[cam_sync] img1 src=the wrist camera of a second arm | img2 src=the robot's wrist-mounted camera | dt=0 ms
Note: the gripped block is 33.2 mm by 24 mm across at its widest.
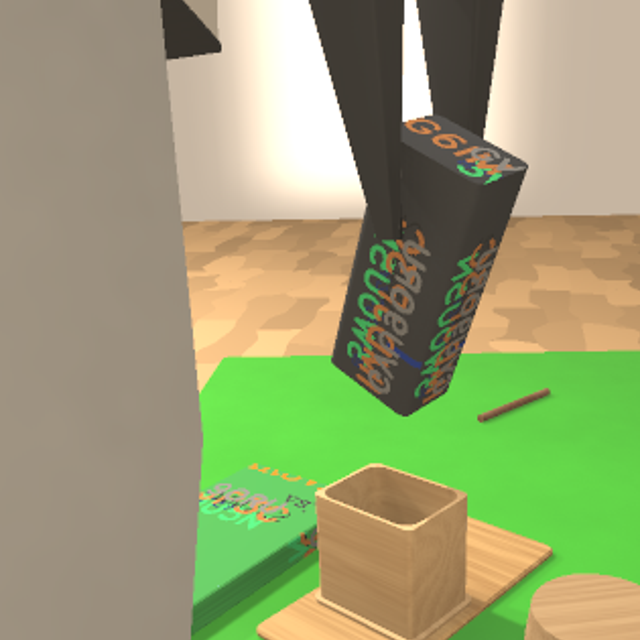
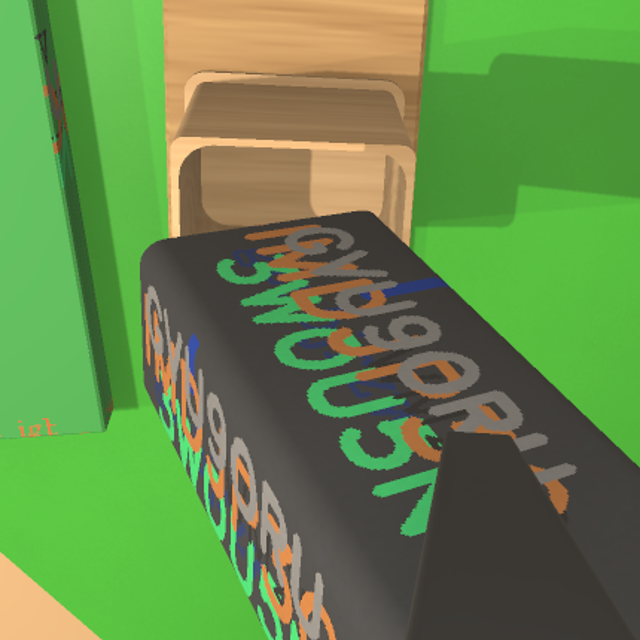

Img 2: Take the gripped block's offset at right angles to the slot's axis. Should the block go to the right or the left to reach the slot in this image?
The right
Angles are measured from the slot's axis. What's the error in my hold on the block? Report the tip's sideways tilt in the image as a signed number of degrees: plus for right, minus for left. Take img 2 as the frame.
-24°
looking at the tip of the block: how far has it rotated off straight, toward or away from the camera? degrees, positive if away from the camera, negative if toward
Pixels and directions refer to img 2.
-6°
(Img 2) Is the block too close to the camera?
Yes.
